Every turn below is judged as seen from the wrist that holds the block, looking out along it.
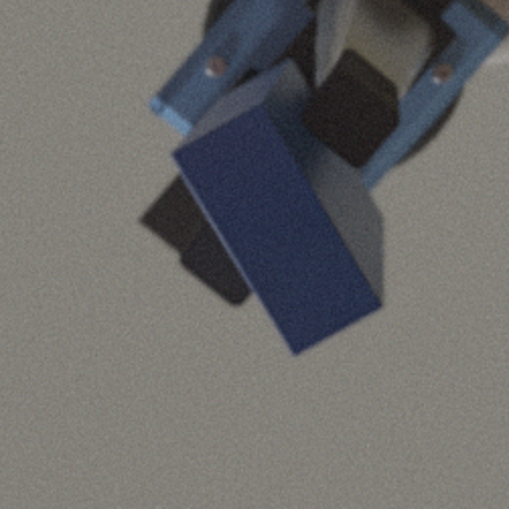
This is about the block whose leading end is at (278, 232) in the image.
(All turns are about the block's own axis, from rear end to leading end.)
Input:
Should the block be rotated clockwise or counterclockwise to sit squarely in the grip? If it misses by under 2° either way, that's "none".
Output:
clockwise
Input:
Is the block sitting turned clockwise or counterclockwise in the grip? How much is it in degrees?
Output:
counterclockwise, 20°
